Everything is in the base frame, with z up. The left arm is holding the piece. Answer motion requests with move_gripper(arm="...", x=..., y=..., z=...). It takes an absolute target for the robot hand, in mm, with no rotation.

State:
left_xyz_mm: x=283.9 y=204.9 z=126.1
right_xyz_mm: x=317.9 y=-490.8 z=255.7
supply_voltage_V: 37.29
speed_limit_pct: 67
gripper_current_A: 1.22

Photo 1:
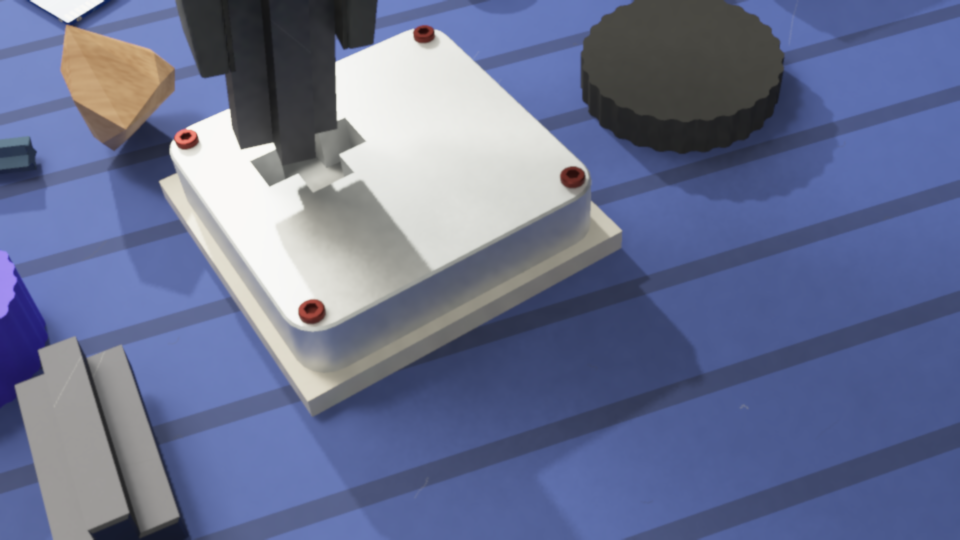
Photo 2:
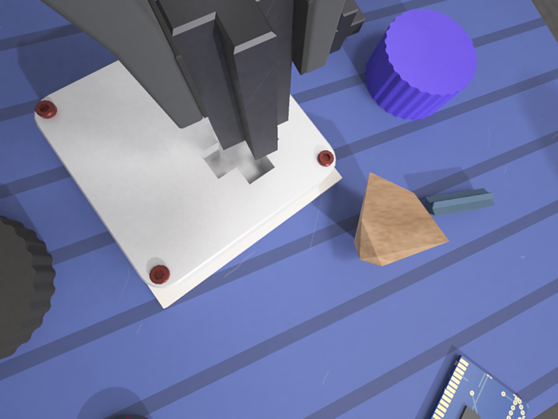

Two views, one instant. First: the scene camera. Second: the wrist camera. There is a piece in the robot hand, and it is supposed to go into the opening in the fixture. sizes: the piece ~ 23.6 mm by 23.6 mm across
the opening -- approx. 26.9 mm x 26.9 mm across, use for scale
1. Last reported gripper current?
1.22 A
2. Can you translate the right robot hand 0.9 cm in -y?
move_gripper(arm="right", x=317.9, y=-499.8, z=255.7)
